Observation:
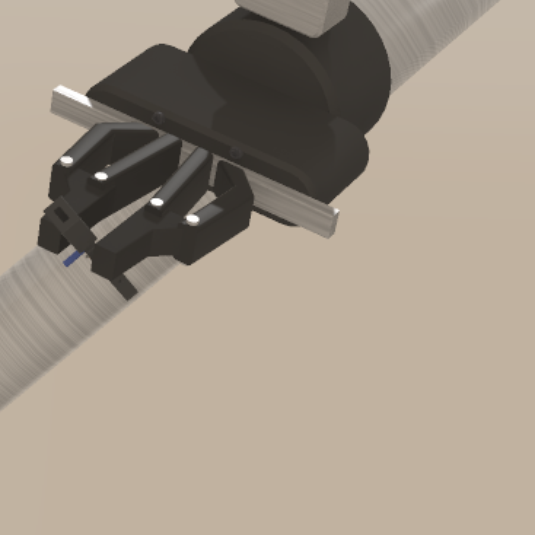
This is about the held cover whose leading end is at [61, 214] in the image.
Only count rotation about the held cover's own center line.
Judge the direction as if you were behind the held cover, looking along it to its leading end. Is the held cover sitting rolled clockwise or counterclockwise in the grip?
counterclockwise

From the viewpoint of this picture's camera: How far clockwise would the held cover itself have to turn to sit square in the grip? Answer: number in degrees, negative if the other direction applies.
-21.8

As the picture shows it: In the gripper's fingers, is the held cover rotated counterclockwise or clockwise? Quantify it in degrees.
clockwise, 21.8 deg
